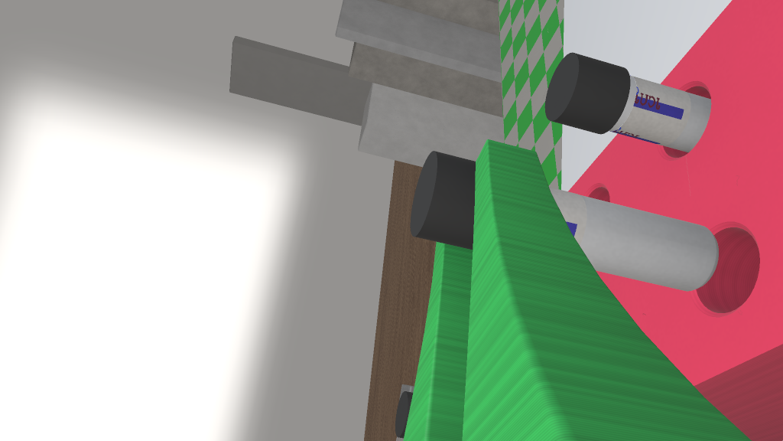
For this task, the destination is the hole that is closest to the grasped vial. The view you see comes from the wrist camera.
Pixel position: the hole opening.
(721, 268)
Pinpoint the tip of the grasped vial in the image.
(696, 259)
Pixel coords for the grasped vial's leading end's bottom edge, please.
(688, 288)
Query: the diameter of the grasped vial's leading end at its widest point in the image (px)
61
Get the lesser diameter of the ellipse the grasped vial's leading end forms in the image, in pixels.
40
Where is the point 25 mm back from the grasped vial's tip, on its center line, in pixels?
(569, 228)
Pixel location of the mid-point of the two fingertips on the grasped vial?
(482, 195)
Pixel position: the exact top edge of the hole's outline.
(732, 226)
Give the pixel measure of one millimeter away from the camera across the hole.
3.9
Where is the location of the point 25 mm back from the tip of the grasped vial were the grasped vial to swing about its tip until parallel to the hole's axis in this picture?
(568, 228)
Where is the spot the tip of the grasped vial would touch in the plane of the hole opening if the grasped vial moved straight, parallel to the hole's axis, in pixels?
(724, 265)
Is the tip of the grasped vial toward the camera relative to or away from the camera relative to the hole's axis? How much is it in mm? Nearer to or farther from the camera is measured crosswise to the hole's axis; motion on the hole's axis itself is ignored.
0.5 mm toward
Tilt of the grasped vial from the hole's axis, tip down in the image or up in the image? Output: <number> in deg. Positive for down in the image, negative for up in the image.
0
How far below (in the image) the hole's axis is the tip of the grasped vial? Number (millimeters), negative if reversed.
-0.7
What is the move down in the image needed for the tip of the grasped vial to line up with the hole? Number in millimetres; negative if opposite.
0.7
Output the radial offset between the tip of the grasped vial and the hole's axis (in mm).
0.9
